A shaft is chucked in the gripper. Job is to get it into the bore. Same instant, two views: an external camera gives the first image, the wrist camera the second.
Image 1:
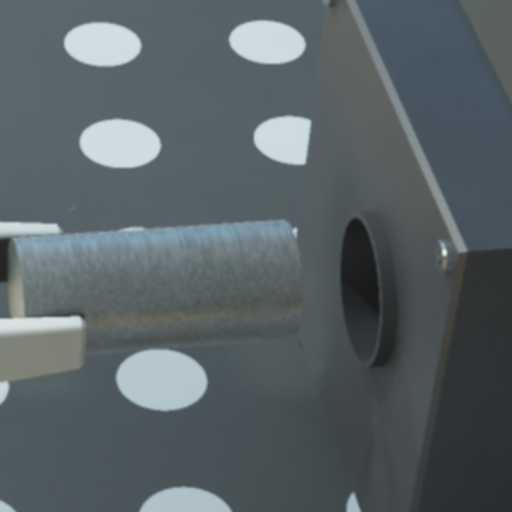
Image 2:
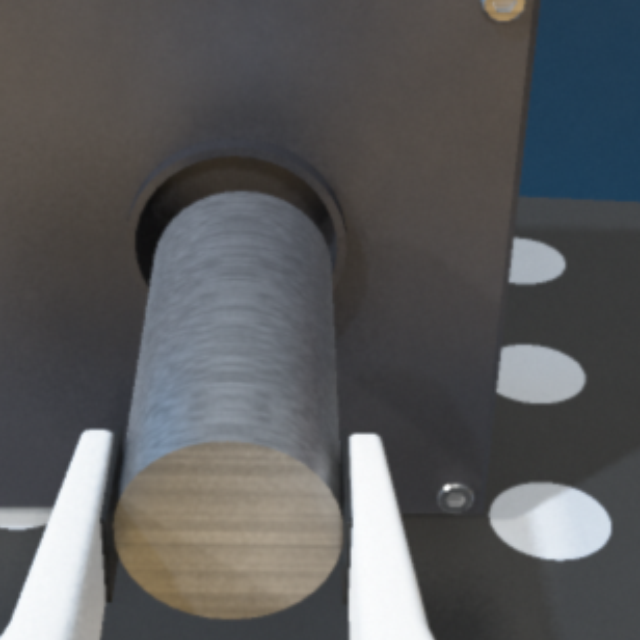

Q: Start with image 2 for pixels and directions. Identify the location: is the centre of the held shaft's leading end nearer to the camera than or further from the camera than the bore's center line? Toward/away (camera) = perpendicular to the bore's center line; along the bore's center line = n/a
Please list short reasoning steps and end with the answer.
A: Image 2: tip at (242, 270), bore at (236, 248)
Image 1: tip at (287, 279), bore at (359, 289)
Let g be the gap along the axis, d the offset away from image 2's camera, and s the offset to the right in image 2
s ≈ 1.2 mm
In image 2 it looks 3.1 mm out along the axis: 0.48 g + 0.87 d = 3.1
In image 1 it looks 14.6 mm out along the axis: 0.96 g + 0.18 d - 0.19 s = 14.6
Solving: g = 16.5 mm, d = -5.5 mm
Answer: Nearer

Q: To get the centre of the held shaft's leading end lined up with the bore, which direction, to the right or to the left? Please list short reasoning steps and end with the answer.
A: Tip at (242, 270), bore at (236, 248)
Gap along the axis ≈ 16.5 mm
Pushed straight in, it lands at (245, 215)
Its miss has a component of 7.8 px to the right
Scale that way ≈ 6.68 px/mm
Offset = 7.8 / 6.68 = 1.2 mm
Answer: Left

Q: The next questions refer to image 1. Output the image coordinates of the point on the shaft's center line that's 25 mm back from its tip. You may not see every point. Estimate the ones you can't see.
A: (169, 287)

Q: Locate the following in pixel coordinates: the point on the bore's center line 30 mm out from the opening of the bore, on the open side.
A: (220, 299)

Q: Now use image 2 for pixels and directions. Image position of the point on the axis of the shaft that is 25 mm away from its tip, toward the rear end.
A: (237, 369)

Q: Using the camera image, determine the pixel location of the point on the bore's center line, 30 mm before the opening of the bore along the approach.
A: (229, 356)

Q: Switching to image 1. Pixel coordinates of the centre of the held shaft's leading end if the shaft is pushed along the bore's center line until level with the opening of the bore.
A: (364, 273)
